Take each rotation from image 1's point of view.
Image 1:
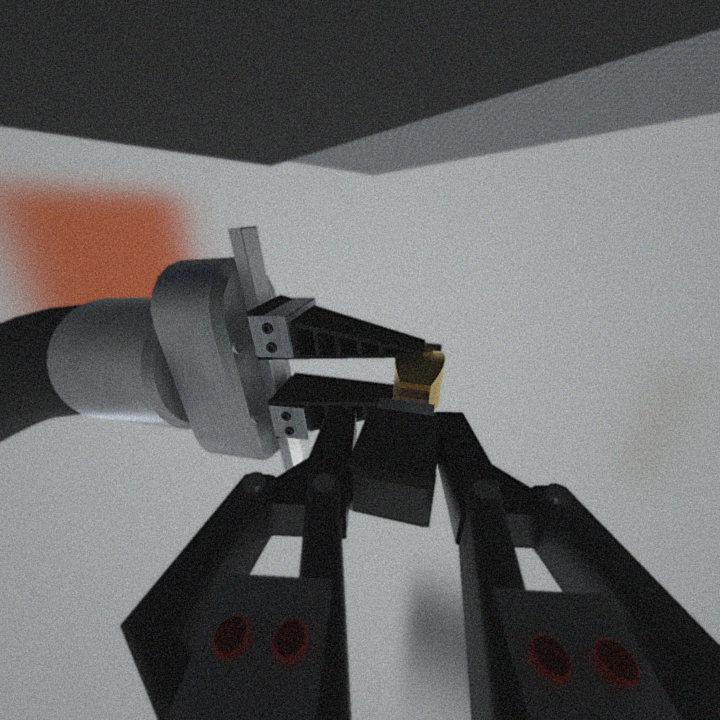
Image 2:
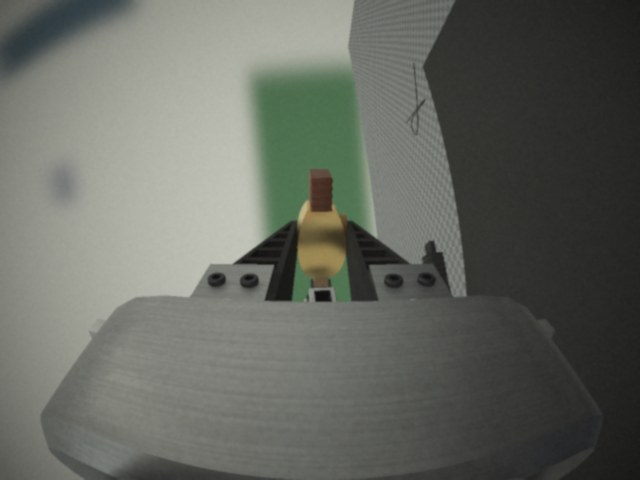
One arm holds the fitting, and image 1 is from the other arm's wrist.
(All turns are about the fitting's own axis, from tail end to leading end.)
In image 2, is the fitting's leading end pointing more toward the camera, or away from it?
away
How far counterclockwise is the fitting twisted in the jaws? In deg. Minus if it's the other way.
-4.8
